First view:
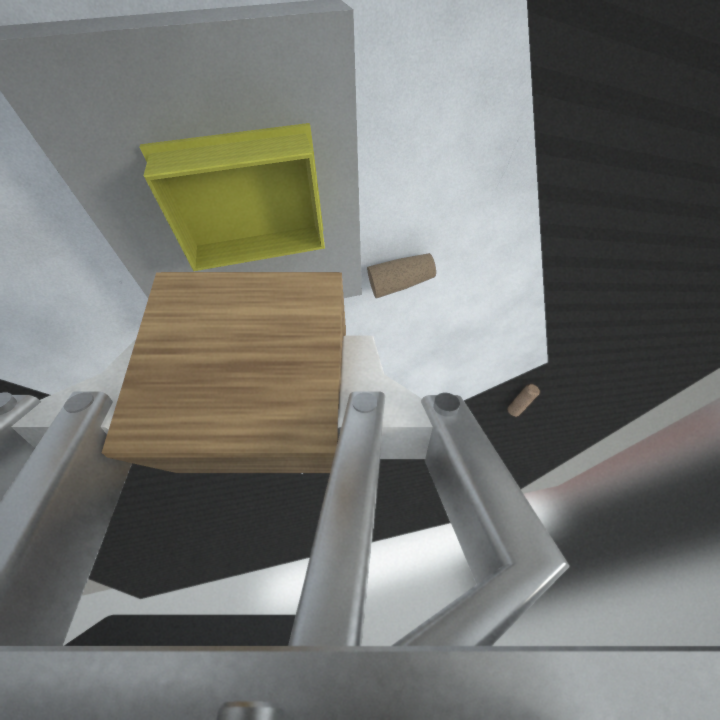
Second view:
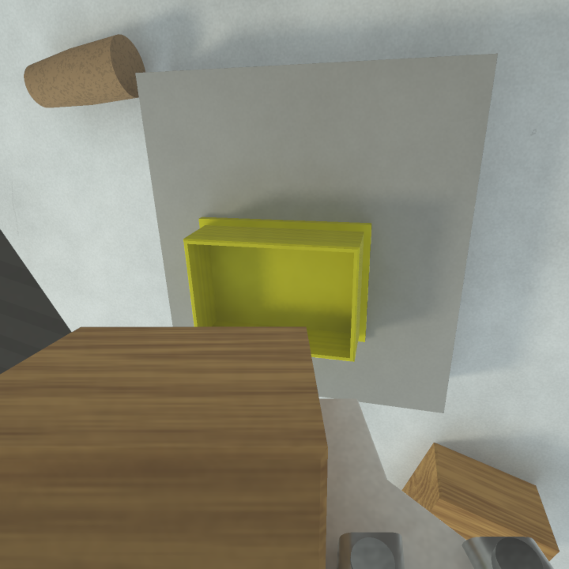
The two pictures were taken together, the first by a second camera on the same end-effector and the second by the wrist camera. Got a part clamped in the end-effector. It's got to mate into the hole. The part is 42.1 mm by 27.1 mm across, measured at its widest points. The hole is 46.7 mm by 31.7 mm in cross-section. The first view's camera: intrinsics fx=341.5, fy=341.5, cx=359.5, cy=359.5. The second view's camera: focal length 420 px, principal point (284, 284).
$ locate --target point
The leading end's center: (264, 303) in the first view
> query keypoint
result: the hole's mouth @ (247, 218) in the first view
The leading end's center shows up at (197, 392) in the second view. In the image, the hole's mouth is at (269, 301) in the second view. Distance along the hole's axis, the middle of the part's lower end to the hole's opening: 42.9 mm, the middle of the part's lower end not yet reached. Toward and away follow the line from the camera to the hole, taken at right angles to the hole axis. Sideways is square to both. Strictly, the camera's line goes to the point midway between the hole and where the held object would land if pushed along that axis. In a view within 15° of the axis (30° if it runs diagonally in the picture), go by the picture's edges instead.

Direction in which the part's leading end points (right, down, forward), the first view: [0.00, -0.91, 0.41]
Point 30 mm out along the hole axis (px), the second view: (231, 358)
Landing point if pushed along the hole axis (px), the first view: (254, 216)
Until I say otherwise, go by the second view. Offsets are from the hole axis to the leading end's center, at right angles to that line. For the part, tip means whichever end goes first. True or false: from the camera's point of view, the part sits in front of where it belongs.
False
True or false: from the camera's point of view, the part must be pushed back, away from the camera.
False
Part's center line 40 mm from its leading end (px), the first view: (243, 459)
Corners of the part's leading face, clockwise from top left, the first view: (161, 272), (338, 272), (343, 327), (207, 327)
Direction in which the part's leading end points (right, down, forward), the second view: [0.00, -0.18, 0.98]
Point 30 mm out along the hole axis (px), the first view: (253, 274)
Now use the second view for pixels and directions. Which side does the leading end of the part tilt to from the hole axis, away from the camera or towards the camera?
Away
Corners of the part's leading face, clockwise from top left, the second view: (86, 329), (302, 329), (301, 452), (97, 452)
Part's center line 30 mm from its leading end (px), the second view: (147, 498)
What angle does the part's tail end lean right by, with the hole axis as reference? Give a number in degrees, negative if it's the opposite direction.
5
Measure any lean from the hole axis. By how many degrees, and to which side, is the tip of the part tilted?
5° to the left
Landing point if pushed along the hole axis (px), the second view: (261, 300)
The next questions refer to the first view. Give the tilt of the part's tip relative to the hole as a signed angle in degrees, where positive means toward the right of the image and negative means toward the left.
+12°
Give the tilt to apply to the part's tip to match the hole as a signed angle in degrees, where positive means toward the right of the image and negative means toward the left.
-12°
